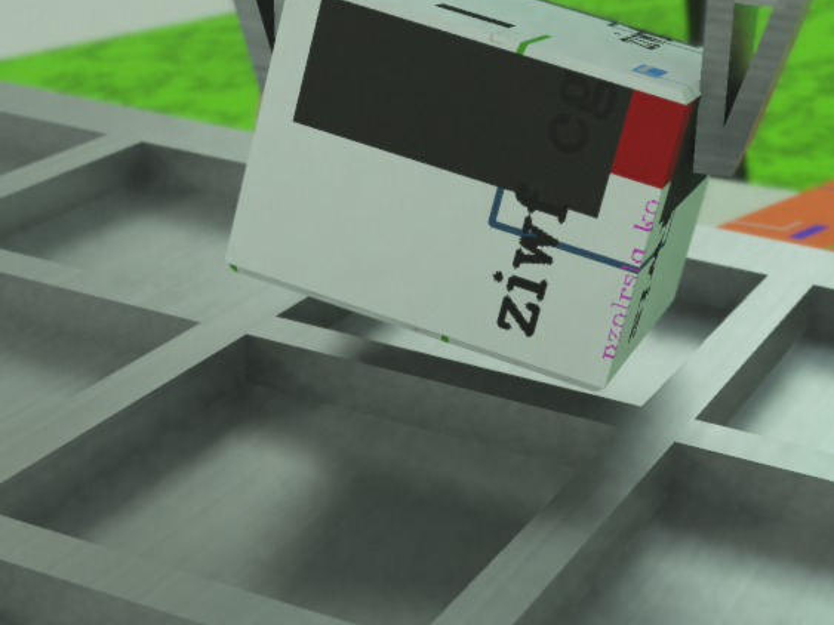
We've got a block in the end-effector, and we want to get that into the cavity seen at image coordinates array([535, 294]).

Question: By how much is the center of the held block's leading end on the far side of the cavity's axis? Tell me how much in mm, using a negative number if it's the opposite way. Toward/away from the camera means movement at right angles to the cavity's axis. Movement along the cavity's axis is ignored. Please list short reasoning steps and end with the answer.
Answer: Leading end at (465, 290), cavity at (535, 294)
Gap along the axis ≈ 7.1 mm
Pushed straight in, it lands at (462, 352)
Its miss has a component of 62.1 px nearer to the camera
Scale that way ≈ 3.53 px/mm
Offset = 62.1 / 3.53 = 17.6 mm
Answer: -17.6
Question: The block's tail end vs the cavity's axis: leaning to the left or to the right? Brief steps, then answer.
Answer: Leading end at (465, 290)
20 mm back along its center line: (514, 108)
If it were straight, that would be at (475, 106)
The difference has a component of 38.4 px to the right
At about 9.87 px/mm, that's 38.4 / 9.87 = 3.9 mm
Its tail end leans asin(3.9 / 20) = 11° that way, so its leading end points to the left
Answer: right
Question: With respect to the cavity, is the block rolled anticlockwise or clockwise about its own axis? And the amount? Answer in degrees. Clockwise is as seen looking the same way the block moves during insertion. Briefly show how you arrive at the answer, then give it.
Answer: Across its leading end, its midline runs from (304, 237) to (631, 344)
Matched to the cavity, that would run from (316, 233) to (624, 351)
So it's rolled about 9° anticlockwise
Answer: anticlockwise, 9°
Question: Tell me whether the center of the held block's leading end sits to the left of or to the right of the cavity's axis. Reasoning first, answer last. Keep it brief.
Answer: Leading end at (465, 290), cavity at (535, 294)
Gap along the axis ≈ 7.1 mm
Pushed straight in, it lands at (462, 352)
Its miss has a component of 69.4 px to the left
Scale that way ≈ 9.04 px/mm
Offset = 69.4 / 9.04 = 7.7 mm
Answer: left
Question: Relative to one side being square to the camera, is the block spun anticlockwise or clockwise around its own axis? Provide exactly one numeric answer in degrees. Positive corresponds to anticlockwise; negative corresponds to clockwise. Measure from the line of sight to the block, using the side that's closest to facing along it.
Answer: -12
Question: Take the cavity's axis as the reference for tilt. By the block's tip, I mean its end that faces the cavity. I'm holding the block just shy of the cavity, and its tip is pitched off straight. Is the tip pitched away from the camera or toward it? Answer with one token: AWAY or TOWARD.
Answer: TOWARD
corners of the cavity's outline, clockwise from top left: (275, 316), (453, 207), (768, 274), (641, 406)
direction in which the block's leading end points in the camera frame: [-0.26, 0.94, 0.23]
